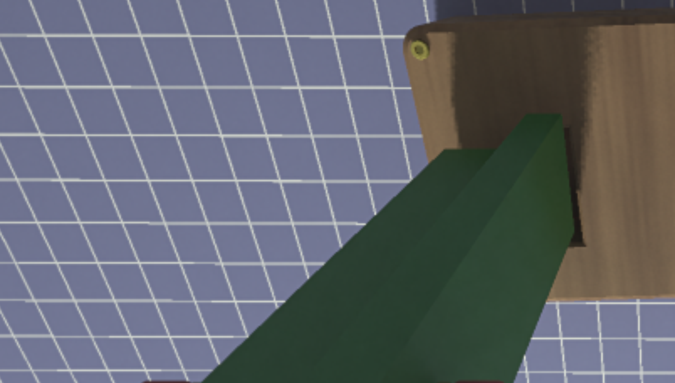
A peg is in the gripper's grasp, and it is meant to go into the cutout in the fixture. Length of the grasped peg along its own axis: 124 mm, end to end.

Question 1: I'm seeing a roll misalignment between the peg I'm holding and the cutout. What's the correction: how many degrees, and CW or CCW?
2.1° CCW
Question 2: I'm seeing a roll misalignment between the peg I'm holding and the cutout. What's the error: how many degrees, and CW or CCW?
2.1° CW
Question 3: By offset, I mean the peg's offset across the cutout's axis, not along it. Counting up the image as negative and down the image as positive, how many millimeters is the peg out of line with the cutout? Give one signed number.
-6 mm
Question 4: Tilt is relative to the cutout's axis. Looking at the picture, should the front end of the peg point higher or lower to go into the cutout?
lower
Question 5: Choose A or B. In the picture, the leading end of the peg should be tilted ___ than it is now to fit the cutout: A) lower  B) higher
A
